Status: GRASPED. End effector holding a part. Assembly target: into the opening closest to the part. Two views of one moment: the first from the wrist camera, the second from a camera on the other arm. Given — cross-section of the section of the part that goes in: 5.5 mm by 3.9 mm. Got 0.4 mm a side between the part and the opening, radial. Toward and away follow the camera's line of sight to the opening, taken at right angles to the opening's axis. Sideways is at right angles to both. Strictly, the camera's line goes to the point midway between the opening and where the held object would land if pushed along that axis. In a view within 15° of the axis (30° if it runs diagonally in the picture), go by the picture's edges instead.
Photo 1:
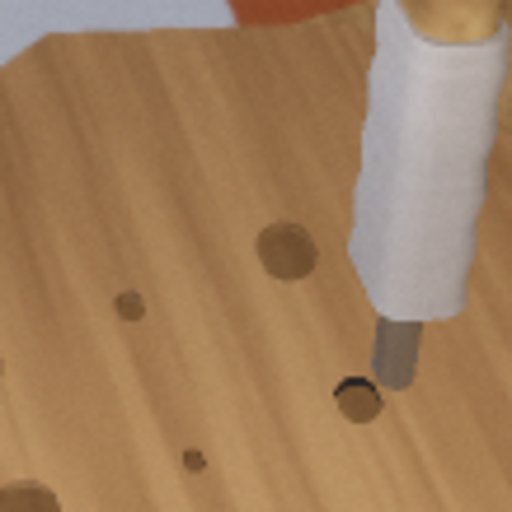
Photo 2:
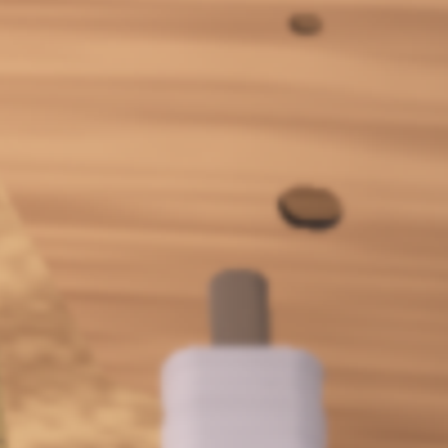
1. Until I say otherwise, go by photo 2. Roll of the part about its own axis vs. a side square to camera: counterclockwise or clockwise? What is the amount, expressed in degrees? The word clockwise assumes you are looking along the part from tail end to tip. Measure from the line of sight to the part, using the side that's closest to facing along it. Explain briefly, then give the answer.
Across its tip, its midline runs from (208, 283) to (268, 284)
Square to the camera, that would run from (208, 285) to (268, 283)
So it's rolled about 4° clockwise
Answer: 4° clockwise
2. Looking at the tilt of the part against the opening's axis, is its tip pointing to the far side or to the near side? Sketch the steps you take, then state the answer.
Tip at (238, 284)
20 mm back along its center line: (244, 440)
If it were straight, that would be at (192, 399)
The difference has a component of 27.0 px to the far side
At about 9.58 px/mm, that's 27.0 / 9.58 = 2.8 mm
Its tail end leans asin(2.8 / 20) = 8° that way, so its tip points to the near side
Answer: near side
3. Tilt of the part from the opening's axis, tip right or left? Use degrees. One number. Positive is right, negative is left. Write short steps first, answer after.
Tip at (238, 284)
20 mm back along its center line: (244, 440)
If it were straight, that would be at (192, 399)
The difference has a component of 63.3 px right
At about 11.68 px/mm, that's 63.3 / 11.68 = 5.4 mm
Its tail end leans asin(5.4 / 20) = 16° that way, so its tip points left
Answer: -16
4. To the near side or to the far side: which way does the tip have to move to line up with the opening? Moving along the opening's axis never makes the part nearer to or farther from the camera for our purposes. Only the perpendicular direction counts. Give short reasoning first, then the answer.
Photo 2: tip at (238, 284), opening at (310, 208)
Photo 1: tip at (392, 373), opening at (358, 399)
Let g be the gap along the axis, d the offset away from photo 2's camera, and s the offset to the right in photo 2
s ≈ -3.7 mm
In photo 2 it looks 8.8 mm out along the axis: 0.49 g + 0.87 d + 0.01 s = 8.8
In photo 1 it looks 3.7 mm across the axis (right is positive): 1.0 d + 0.04 s = 3.7
Solving: g = 11.2 mm, d = 3.8 mm
Answer: near side
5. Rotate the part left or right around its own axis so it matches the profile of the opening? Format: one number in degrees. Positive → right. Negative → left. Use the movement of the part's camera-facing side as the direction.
-6
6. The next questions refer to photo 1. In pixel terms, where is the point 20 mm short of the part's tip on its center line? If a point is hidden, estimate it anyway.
(415, 219)
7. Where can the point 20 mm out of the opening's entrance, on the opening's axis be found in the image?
(350, 298)
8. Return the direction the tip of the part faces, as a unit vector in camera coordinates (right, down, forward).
[-0.14, 0.77, 0.63]
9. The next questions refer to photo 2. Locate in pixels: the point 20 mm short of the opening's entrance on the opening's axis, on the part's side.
(271, 312)
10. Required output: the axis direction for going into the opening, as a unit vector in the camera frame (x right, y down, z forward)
[0.14, -0.64, 0.76]
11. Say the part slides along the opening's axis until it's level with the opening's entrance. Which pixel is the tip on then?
(261, 227)
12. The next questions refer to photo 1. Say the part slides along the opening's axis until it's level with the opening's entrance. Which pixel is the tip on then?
(395, 427)
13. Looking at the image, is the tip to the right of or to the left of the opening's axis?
right
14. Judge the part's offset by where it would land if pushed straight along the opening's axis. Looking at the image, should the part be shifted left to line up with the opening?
Yes
